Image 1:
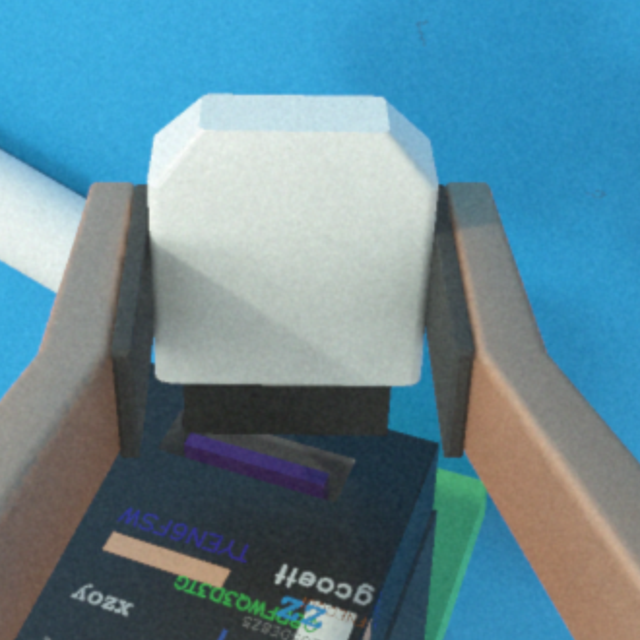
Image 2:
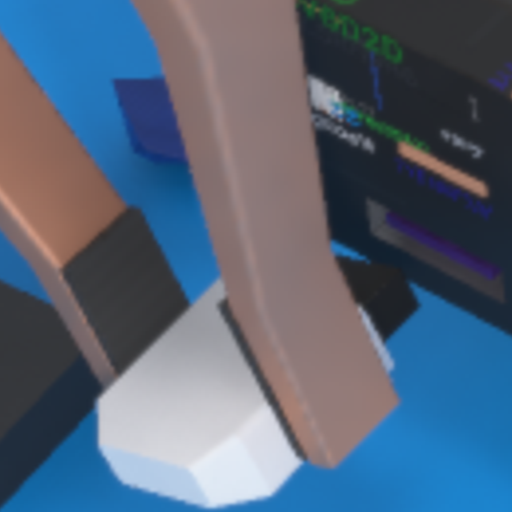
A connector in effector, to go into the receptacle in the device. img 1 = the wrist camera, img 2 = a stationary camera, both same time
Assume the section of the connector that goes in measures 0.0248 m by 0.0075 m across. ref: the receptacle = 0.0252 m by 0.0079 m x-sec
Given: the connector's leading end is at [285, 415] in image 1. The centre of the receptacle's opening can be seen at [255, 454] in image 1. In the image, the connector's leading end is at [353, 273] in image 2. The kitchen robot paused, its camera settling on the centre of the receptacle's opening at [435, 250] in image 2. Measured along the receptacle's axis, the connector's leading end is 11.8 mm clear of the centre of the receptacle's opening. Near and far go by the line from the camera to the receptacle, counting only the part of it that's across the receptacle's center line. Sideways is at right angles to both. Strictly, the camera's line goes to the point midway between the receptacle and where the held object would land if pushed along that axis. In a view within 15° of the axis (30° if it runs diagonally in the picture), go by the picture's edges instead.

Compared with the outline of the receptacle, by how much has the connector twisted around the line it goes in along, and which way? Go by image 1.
Anticlockwise, 21.5°.

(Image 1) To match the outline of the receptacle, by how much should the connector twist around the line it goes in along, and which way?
Clockwise, 21.5°.

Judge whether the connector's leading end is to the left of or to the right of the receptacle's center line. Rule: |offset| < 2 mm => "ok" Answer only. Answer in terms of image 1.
right

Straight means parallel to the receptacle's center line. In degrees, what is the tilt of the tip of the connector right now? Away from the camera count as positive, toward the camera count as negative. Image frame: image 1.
-2.4°

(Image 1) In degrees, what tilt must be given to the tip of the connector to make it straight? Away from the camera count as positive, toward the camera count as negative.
+2.4°

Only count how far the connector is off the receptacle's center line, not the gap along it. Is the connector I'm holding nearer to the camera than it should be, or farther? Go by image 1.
It's nearer than it should be.

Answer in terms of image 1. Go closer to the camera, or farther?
Farther.

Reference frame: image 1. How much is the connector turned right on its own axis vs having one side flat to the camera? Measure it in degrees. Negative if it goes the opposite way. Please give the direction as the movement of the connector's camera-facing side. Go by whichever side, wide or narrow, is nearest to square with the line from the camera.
1.5
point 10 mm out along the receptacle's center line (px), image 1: [255, 399]
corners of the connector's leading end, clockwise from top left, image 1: [188, 393], [383, 395], [387, 437], [184, 435]
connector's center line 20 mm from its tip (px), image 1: [289, 286]
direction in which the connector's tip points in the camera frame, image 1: [-0.02, 0.86, 0.52]
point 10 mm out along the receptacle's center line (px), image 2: [391, 293]
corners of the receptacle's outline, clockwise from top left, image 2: [366, 197], [500, 268], [505, 304], [371, 233]
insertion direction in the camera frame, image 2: [0.54, -0.60, 0.60]
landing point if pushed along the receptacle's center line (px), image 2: [405, 223]
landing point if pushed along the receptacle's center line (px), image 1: [285, 480]
